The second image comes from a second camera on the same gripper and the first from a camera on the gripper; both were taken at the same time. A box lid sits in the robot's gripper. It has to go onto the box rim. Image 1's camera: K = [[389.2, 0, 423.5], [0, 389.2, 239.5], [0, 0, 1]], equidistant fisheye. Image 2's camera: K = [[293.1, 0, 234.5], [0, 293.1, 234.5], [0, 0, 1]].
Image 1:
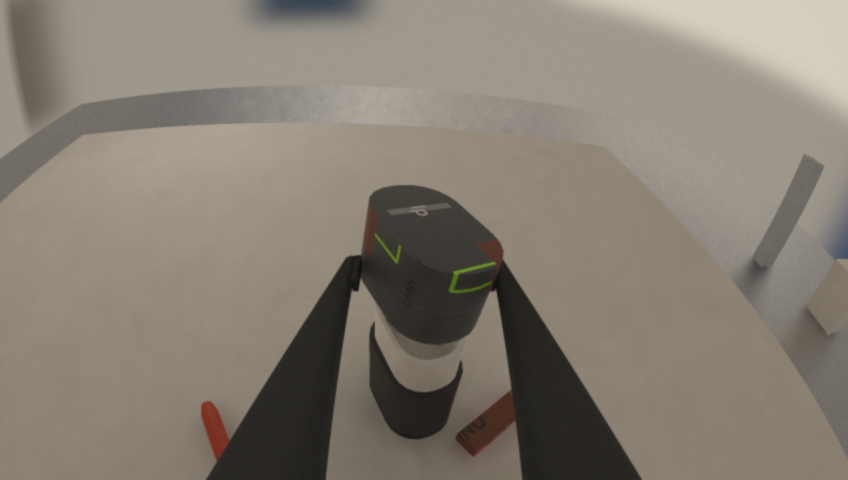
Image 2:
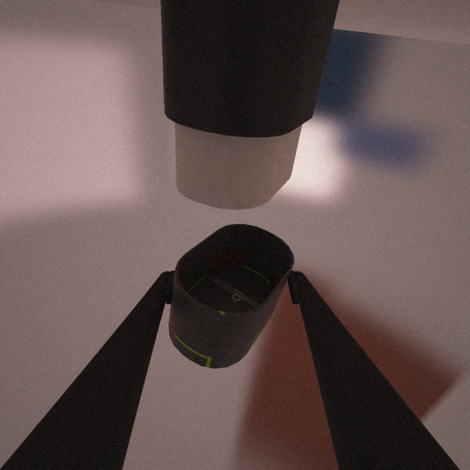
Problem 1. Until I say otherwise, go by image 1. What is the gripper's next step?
Swing the box lid's rear end 5.9° to the left and 3.0° nearer to the camera, pivoting on its leading end. Turn it 4.9° clockwise, as seen from its rear end. Shift the box lid 3 mm to the right and 13 mm further from the camera. Then guide it straight on.

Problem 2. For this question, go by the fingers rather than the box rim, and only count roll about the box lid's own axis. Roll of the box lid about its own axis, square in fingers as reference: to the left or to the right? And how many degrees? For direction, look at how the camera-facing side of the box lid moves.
31.4° right
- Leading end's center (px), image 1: (416, 291)
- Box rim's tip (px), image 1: (418, 320)
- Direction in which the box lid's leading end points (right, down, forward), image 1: [-0.20, 0.81, 0.54]
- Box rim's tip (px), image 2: (238, 176)
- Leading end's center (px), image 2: (239, 260)
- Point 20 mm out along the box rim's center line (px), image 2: (233, 220)
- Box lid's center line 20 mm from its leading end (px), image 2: (230, 293)
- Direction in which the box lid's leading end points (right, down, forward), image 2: [0.20, -0.79, -0.58]
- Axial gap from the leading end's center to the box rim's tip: 32 mm
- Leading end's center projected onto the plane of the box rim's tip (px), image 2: (249, 191)
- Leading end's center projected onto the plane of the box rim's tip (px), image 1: (410, 339)

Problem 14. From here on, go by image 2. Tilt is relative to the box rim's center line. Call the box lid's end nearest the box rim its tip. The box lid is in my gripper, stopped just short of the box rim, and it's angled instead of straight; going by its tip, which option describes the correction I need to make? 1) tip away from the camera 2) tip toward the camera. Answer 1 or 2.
1
